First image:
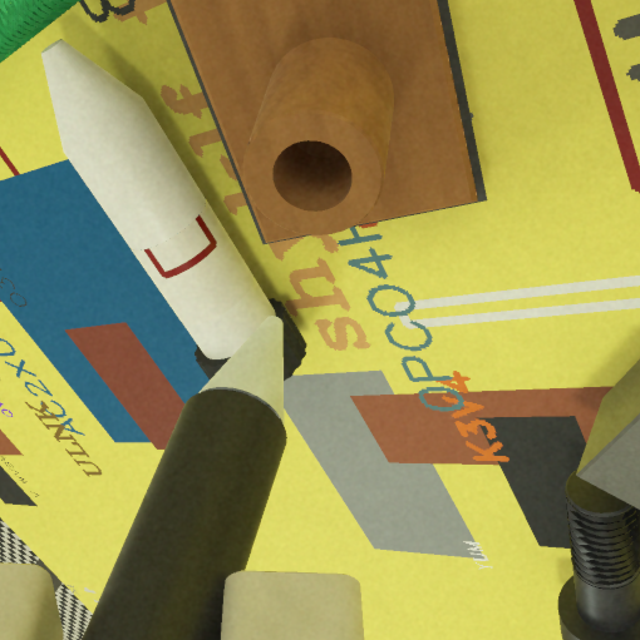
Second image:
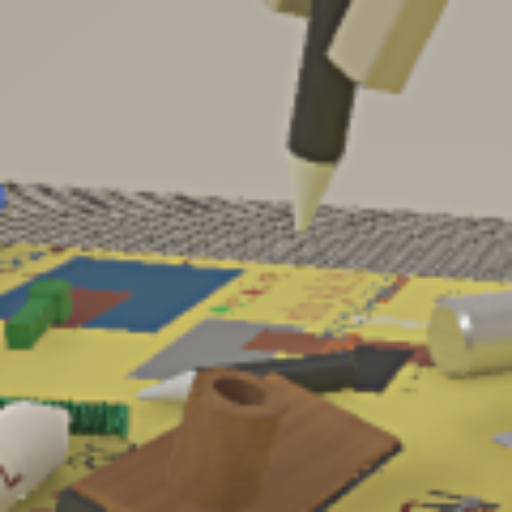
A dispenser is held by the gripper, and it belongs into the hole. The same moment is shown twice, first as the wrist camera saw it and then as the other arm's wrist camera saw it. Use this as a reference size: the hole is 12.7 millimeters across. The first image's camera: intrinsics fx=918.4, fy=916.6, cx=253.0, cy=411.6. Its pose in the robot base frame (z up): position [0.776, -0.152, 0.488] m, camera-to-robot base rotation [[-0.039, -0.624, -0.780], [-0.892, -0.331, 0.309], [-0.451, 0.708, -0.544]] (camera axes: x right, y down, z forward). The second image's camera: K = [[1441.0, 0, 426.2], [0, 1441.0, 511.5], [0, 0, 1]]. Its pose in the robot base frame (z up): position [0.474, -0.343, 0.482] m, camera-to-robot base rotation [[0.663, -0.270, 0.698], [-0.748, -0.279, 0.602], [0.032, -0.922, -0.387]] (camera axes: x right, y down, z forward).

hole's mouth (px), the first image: (312, 177)
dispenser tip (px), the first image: (274, 322)
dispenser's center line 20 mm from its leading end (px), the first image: (229, 440)
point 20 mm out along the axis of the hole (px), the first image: (295, 250)
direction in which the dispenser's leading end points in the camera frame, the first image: [0.27, -0.72, 0.64]
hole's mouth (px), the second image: (240, 391)
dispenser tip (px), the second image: (300, 231)
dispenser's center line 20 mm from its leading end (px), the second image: (316, 142)
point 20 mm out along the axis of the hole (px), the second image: (263, 315)
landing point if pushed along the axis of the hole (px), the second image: (251, 390)
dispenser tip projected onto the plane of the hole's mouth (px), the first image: (313, 157)

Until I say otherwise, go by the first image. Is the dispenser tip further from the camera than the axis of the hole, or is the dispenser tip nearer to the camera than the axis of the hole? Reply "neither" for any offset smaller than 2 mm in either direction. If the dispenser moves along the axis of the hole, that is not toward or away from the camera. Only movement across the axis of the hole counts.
nearer

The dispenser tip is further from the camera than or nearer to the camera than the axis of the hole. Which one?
nearer

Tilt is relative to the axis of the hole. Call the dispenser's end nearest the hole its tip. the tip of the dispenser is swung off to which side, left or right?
right

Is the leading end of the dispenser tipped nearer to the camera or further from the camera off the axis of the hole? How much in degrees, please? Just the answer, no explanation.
4° nearer

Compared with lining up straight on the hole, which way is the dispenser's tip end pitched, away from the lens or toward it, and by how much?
Toward the lens, 4°

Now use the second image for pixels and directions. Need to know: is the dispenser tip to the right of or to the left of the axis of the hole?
right

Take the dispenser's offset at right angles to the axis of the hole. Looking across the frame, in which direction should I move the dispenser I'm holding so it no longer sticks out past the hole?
To the left.
